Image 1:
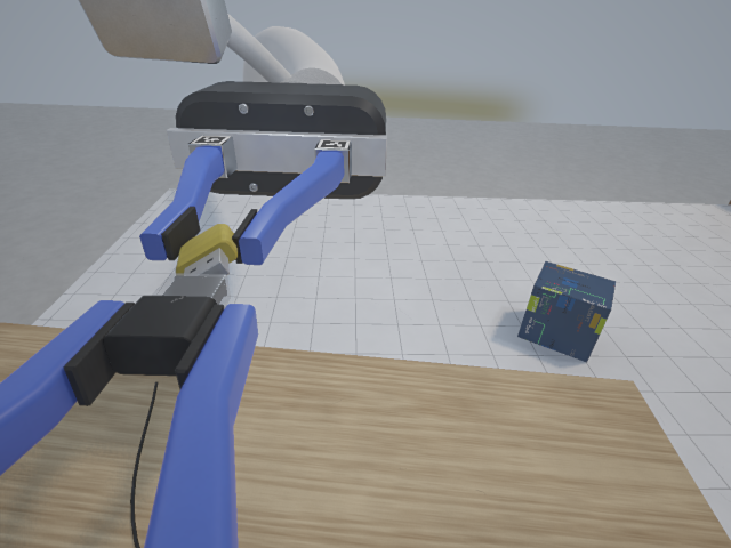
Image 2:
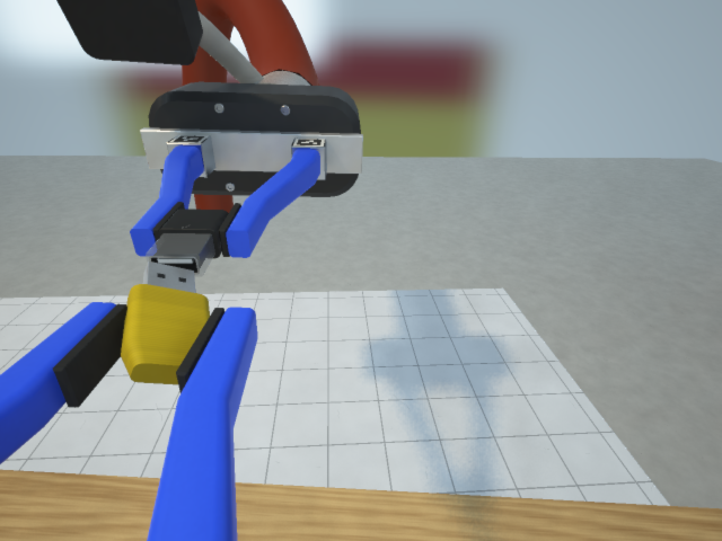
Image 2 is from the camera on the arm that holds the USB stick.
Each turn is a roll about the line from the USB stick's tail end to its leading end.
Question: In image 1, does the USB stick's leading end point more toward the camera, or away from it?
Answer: Toward

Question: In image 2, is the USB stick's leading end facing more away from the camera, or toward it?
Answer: Away

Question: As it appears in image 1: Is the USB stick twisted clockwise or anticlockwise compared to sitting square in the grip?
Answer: Anticlockwise
